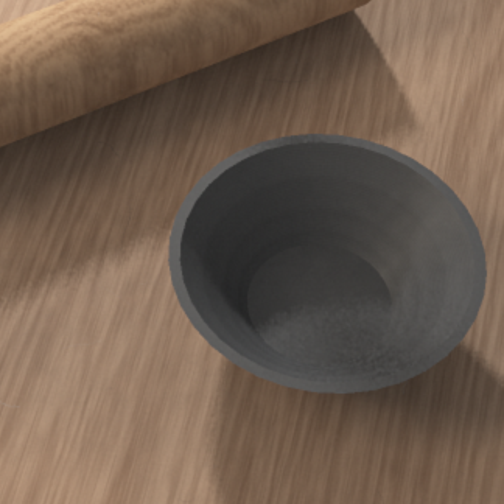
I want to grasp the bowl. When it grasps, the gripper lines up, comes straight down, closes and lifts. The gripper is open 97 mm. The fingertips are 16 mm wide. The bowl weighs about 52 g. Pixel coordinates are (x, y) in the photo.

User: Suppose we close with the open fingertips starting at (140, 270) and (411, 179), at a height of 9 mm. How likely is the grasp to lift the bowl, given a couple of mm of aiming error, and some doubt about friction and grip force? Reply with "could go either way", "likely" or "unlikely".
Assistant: could go either way
